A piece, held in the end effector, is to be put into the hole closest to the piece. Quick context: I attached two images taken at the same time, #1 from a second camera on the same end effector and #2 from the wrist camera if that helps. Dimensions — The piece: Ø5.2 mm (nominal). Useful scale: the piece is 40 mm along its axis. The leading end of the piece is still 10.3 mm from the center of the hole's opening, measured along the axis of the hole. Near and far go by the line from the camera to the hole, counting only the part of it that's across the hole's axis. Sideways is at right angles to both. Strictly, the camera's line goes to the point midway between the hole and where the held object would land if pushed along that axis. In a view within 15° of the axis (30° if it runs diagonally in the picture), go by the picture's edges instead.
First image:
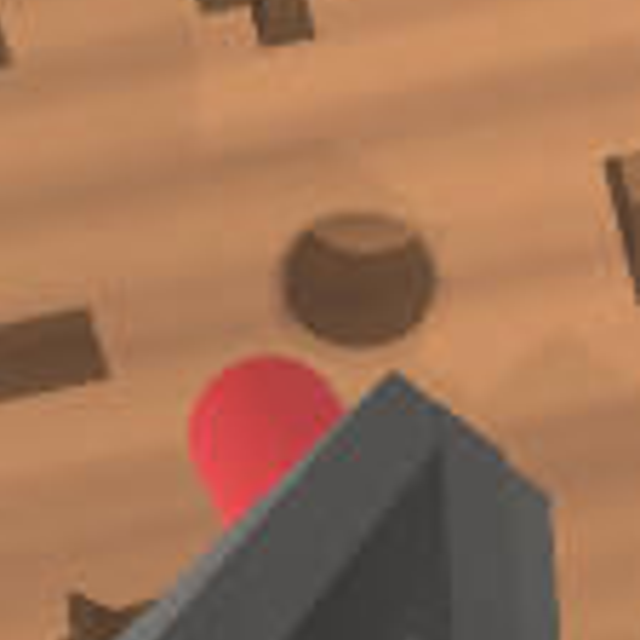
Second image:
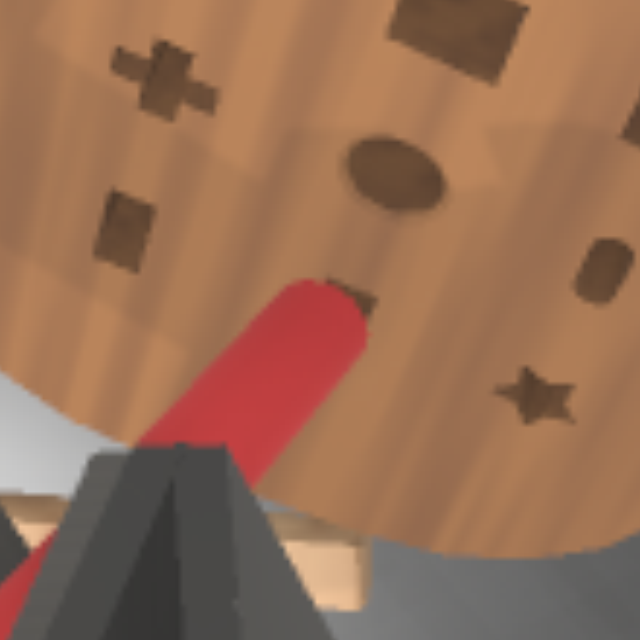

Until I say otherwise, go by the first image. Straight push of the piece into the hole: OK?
No. Swing the piece's tail end 12° left and 15° away from the camera, pivoting on its tip. Move the piece 3 mm right. Then slide it straight in.
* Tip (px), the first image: (265, 431)
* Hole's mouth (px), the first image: (358, 288)
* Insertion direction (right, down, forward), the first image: [-0.03, -0.44, 0.90]
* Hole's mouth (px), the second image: (394, 180)
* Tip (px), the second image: (320, 324)
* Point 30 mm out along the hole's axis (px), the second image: (250, 571)
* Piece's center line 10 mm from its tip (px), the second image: (251, 402)
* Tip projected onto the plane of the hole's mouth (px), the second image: (365, 204)
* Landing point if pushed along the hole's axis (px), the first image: (280, 280)
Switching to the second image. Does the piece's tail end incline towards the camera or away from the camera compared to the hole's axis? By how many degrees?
Towards, 16°
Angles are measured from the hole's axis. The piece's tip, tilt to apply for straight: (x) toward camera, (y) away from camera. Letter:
x
